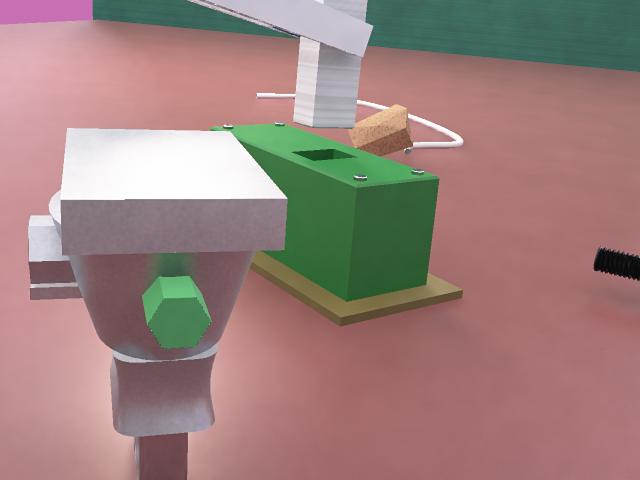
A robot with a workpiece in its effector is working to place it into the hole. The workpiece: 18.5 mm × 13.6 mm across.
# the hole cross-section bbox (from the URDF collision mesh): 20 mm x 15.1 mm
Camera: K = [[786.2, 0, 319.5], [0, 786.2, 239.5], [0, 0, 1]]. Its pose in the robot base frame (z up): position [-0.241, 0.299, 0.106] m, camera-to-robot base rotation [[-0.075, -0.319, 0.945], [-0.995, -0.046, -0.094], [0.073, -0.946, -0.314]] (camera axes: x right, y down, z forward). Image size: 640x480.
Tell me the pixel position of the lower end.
[323, 126]
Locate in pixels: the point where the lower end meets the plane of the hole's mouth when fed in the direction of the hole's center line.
[321, 151]
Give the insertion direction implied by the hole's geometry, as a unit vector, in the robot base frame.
[0.00, 0.00, -1.00]
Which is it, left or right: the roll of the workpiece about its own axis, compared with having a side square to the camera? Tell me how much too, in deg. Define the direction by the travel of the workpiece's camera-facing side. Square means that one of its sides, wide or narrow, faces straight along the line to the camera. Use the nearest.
33° right
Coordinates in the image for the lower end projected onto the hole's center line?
[326, 128]
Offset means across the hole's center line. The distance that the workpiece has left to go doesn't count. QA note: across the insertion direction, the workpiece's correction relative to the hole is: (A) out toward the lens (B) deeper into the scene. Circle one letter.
A
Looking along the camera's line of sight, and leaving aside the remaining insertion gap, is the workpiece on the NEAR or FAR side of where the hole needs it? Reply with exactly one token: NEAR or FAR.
FAR
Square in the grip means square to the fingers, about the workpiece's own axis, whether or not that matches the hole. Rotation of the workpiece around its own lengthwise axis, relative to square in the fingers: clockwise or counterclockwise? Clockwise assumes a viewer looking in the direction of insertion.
counterclockwise
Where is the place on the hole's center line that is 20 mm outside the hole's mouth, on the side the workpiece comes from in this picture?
[328, 100]
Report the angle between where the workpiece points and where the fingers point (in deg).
77
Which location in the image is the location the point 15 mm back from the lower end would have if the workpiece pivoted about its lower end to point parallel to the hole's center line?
[326, 85]
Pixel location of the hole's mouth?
[324, 154]
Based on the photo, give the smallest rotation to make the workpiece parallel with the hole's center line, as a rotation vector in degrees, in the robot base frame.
[-1, -4, 0]
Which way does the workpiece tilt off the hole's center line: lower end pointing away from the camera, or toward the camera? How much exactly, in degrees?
4° toward
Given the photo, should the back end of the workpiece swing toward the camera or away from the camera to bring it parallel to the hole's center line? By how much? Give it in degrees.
4° toward
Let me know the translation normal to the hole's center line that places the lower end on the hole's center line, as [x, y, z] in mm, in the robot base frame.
[-5.4, -0.6, 0.0]
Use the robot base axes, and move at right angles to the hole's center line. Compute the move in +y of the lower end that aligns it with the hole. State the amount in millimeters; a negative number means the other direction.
-0.6
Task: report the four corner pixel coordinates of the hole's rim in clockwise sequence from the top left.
[290, 151], [333, 148], [357, 157], [313, 160]
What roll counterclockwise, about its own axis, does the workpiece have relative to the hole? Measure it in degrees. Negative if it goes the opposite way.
-3
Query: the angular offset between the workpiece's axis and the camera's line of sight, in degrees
84
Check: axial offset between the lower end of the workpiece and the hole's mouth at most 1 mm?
no
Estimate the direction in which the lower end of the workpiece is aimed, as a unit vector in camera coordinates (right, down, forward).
[-0.09, 0.96, 0.25]
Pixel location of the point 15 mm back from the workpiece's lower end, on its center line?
[327, 85]
